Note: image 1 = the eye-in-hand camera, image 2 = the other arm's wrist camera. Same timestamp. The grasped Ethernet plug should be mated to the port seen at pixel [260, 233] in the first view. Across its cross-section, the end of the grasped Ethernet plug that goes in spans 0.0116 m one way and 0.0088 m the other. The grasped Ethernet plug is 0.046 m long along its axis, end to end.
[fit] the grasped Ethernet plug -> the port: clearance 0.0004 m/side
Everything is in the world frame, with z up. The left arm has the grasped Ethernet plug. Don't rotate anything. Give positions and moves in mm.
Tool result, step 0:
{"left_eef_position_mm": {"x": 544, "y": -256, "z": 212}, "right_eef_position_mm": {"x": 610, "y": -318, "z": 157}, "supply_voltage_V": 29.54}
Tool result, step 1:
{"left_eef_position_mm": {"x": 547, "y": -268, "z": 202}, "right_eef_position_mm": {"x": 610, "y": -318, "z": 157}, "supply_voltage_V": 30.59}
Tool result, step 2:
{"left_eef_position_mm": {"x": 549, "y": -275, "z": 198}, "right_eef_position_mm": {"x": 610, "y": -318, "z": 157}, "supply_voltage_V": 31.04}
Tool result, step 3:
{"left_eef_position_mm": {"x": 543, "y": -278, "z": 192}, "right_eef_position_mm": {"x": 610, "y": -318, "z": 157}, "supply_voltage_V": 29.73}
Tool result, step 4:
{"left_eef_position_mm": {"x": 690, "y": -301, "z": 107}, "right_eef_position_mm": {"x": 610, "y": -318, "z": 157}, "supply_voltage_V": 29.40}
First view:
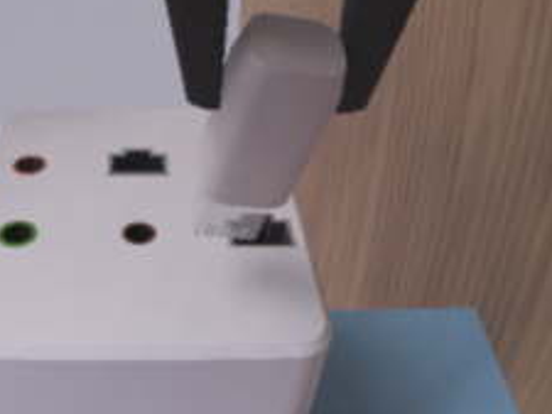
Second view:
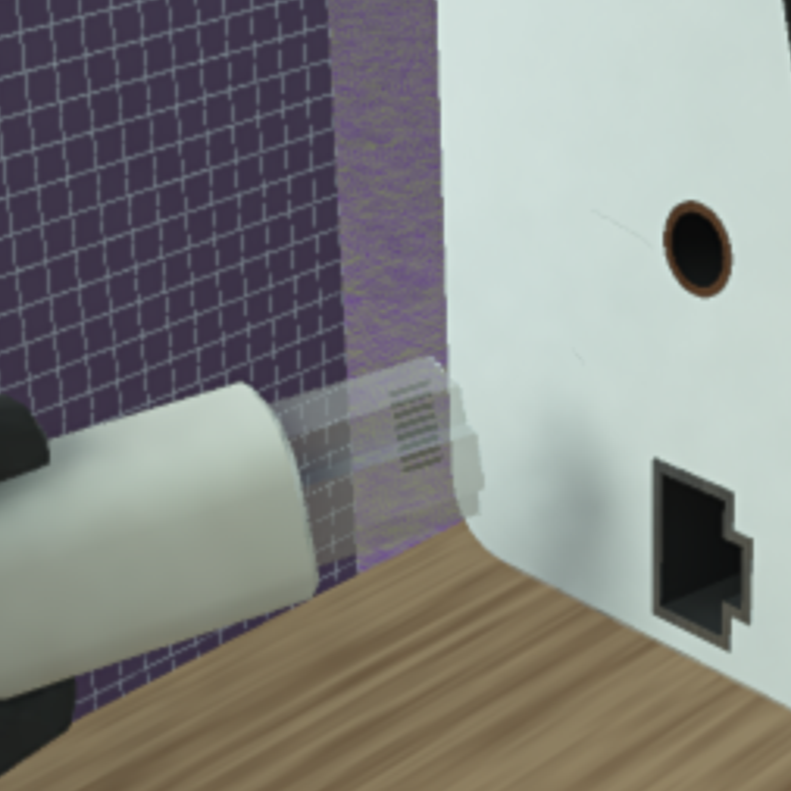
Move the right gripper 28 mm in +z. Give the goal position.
{"x": 610, "y": -318, "z": 185}
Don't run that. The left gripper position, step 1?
{"x": 547, "y": -268, "z": 202}
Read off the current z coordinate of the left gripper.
107
